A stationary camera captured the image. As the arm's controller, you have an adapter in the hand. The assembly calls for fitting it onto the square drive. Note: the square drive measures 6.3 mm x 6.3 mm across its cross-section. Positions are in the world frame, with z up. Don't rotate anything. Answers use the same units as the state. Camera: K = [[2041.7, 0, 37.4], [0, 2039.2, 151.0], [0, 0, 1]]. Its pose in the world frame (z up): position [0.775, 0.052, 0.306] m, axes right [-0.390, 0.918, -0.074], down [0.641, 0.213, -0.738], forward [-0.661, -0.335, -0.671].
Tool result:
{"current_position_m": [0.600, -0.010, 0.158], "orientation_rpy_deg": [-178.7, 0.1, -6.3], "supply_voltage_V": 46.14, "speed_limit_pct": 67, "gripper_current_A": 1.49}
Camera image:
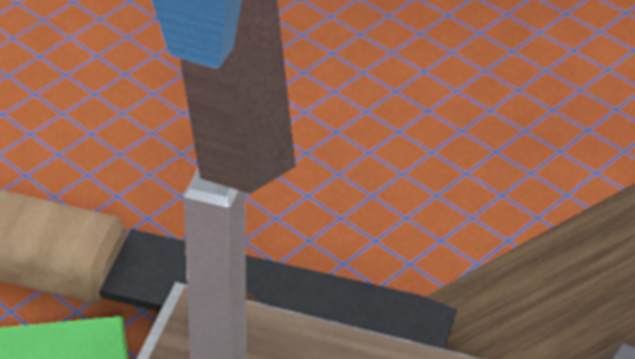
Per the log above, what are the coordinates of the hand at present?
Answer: [0.600, -0.010, 0.158]

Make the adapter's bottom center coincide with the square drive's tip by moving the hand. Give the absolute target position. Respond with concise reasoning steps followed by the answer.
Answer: Now at [0.600, -0.010, 0.158]
Move by [0.000, -0.004, -0.006]
x: 0.600 + 0.000 = 0.600
y: -0.010 - 0.004 = -0.014
z: 0.158 - 0.006 = 0.152
=> [0.600, -0.014, 0.152]

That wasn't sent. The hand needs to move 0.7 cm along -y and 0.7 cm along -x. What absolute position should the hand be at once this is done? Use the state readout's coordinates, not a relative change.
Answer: [0.593, -0.017, 0.158]
